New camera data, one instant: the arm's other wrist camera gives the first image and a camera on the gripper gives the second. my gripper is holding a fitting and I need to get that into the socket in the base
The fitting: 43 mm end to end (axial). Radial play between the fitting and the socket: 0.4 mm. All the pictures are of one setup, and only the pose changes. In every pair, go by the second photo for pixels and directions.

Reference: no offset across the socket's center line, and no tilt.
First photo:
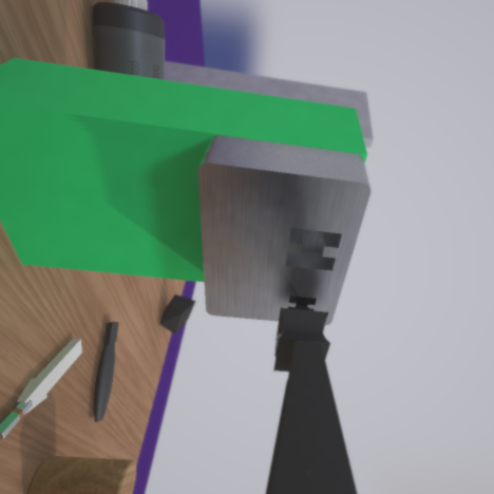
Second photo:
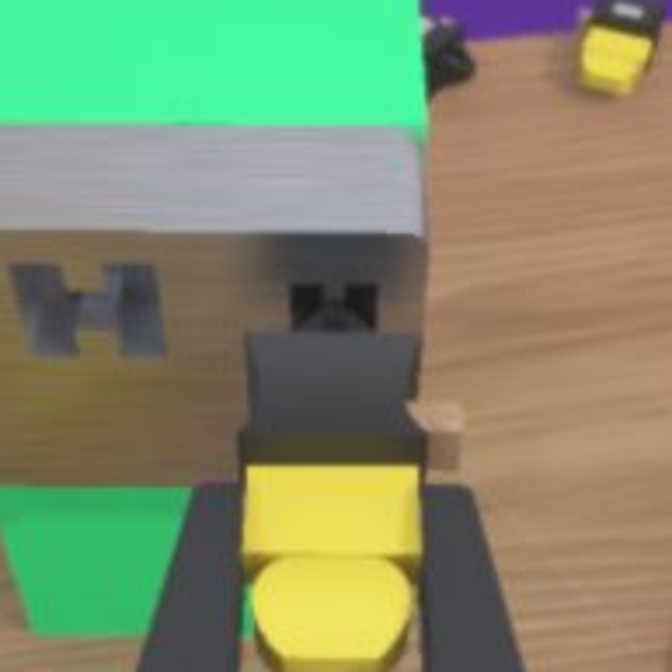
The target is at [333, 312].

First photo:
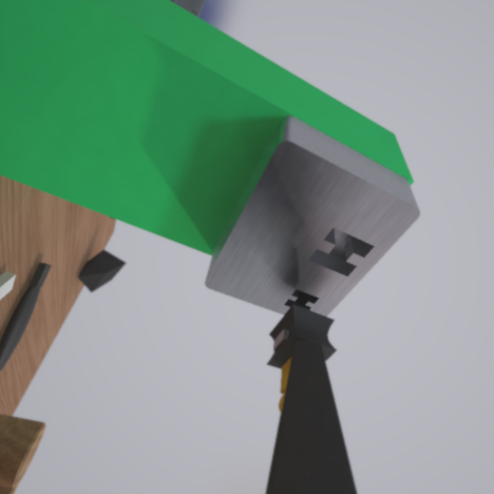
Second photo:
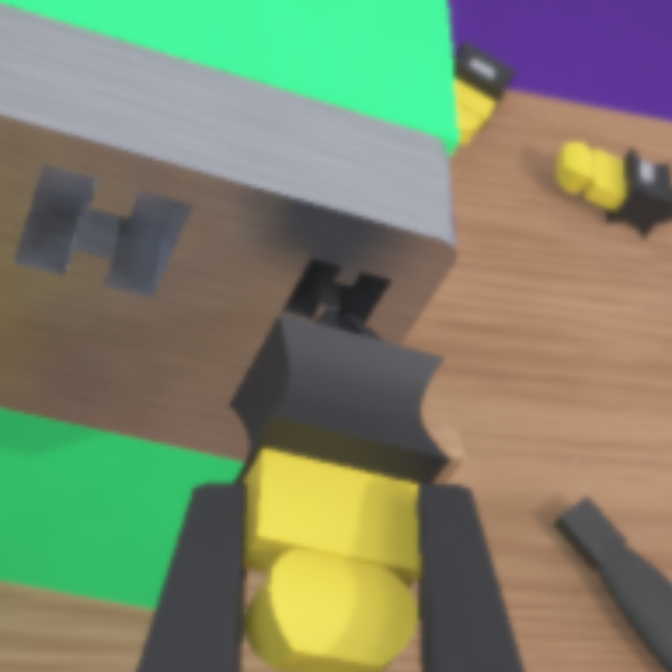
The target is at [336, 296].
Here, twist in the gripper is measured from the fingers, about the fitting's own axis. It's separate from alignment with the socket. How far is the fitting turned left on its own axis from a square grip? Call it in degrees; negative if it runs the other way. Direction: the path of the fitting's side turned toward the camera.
-21

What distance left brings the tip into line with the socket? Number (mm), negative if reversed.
0
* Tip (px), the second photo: [335, 321]

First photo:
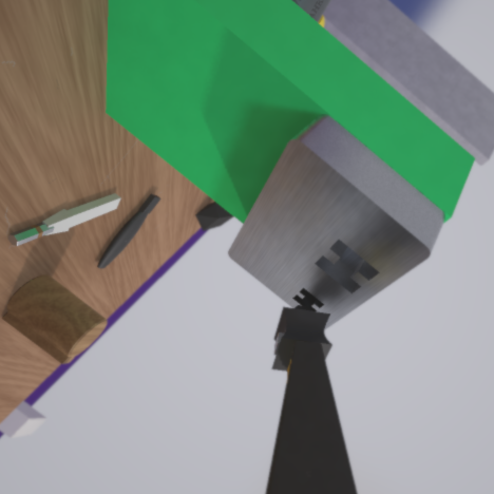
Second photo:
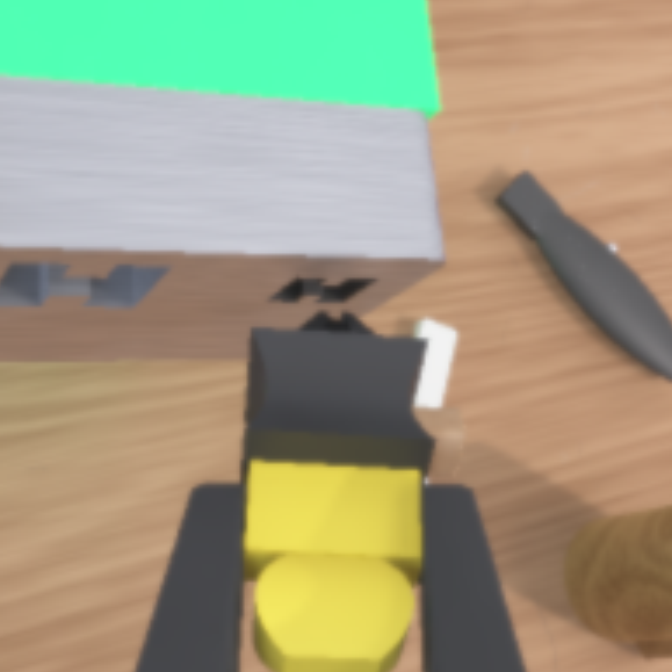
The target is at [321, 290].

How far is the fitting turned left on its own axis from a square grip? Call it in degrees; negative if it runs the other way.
-5

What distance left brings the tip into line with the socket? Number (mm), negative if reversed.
1
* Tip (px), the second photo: [333, 321]

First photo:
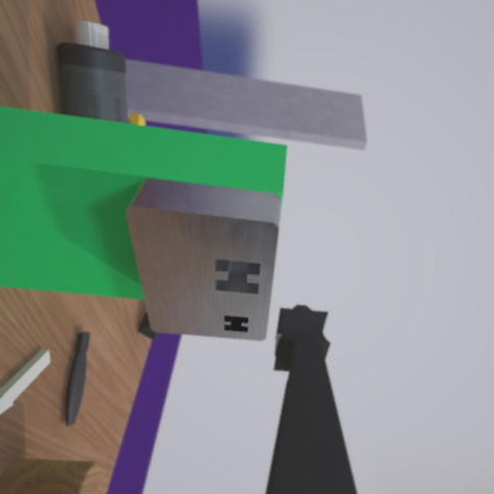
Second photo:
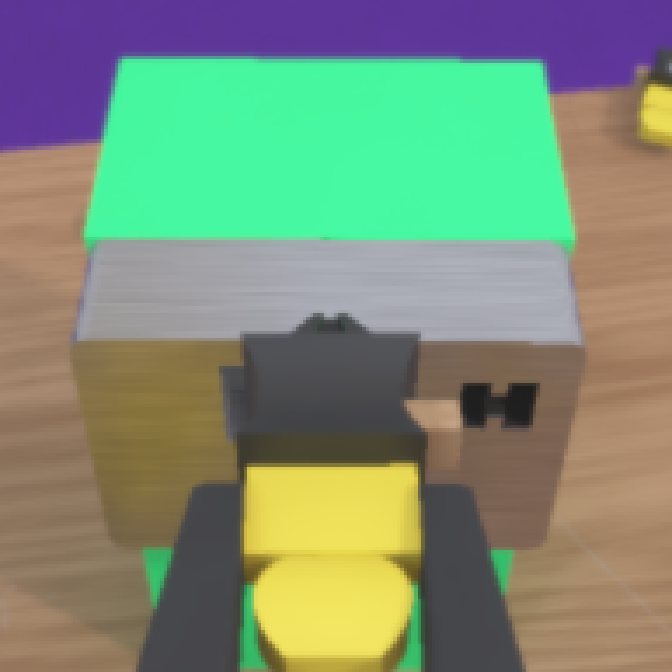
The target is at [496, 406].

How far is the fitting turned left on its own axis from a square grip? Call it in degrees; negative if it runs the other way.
0

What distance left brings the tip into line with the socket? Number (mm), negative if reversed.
-21
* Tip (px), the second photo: [330, 323]

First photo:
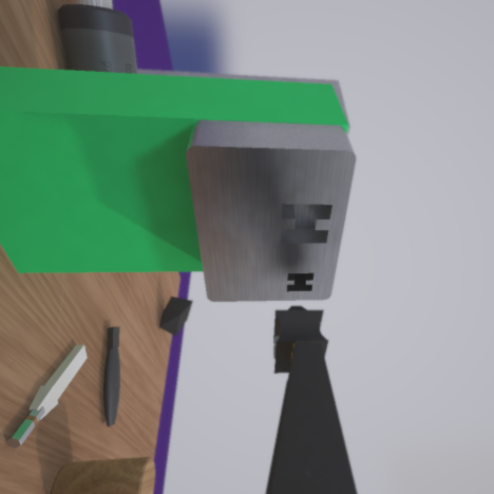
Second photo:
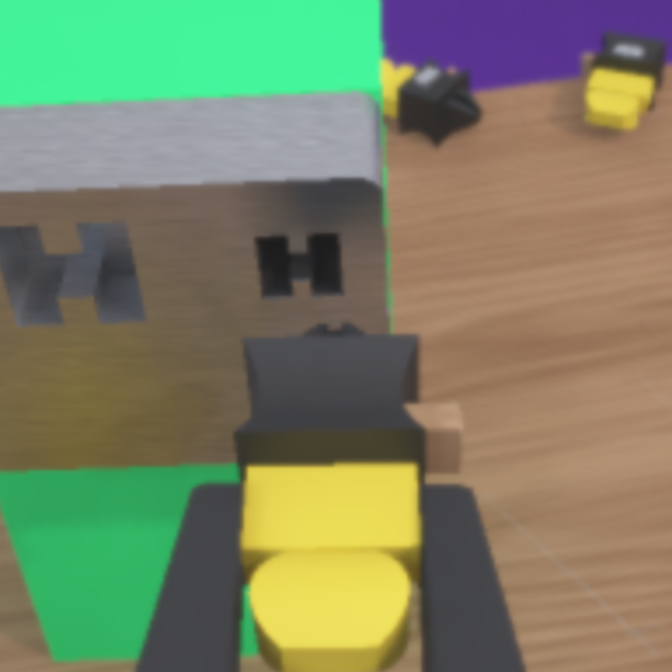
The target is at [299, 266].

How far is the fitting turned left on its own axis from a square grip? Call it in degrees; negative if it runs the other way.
3

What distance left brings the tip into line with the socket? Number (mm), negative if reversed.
5
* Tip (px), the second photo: [335, 334]

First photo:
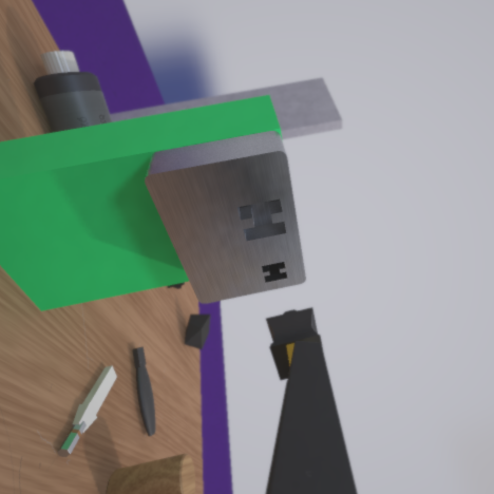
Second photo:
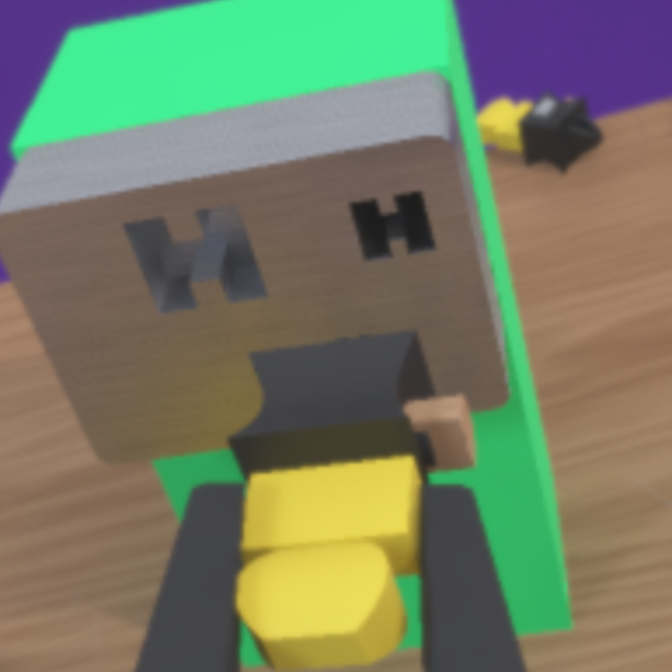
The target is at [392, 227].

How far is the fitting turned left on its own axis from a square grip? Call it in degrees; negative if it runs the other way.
16

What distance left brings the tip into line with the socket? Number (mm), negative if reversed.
-4
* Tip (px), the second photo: [357, 347]
